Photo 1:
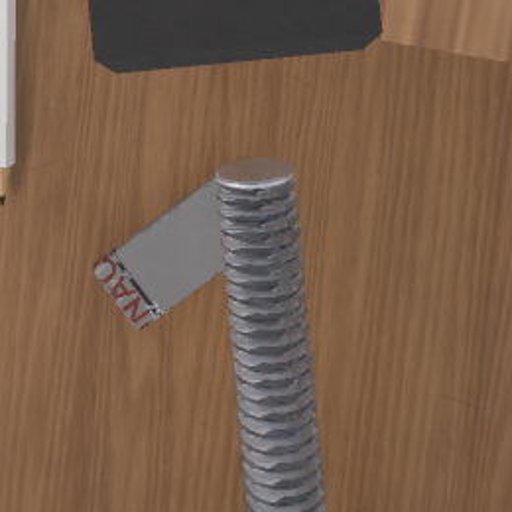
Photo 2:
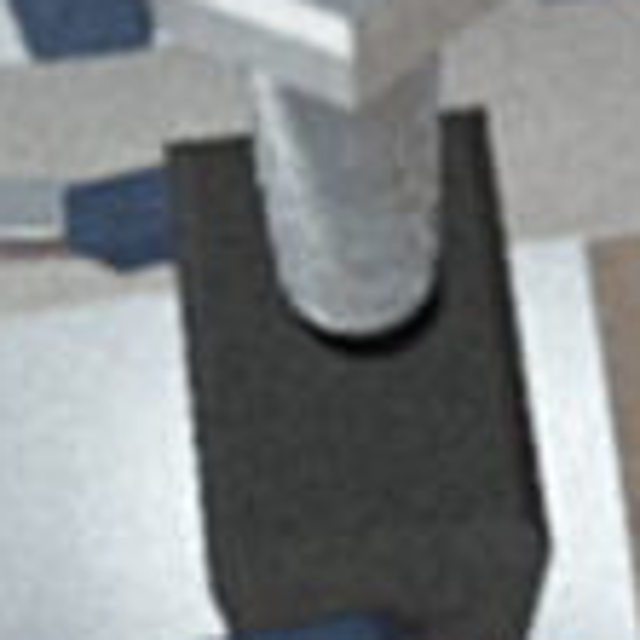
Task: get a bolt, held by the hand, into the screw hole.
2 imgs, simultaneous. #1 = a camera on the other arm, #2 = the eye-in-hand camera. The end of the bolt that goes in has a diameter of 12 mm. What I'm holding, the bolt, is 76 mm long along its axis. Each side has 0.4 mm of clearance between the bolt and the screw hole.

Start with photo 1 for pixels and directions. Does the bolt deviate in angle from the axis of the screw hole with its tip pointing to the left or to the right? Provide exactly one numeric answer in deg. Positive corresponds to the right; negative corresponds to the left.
+1

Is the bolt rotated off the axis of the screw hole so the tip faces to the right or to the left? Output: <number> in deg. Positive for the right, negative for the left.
+1

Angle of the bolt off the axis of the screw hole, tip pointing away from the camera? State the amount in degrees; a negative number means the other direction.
0

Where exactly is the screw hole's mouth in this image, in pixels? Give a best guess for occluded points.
(259, 41)

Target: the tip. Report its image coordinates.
(254, 169)

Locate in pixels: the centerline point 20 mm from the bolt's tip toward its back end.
(267, 309)

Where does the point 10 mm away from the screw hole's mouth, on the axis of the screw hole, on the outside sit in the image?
(266, 109)

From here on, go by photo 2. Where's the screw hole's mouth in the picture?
(367, 284)

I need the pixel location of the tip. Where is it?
(356, 256)

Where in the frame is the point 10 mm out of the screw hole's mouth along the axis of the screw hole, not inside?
(365, 250)

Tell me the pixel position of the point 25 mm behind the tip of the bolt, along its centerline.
(348, 157)

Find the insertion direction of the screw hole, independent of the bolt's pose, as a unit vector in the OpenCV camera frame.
[0.09, 0.41, 0.91]

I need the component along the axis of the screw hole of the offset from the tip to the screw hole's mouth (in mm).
18.1

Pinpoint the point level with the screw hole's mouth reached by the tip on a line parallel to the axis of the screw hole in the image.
(361, 319)

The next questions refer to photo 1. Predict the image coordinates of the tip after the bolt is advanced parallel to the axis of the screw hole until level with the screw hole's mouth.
(240, 44)
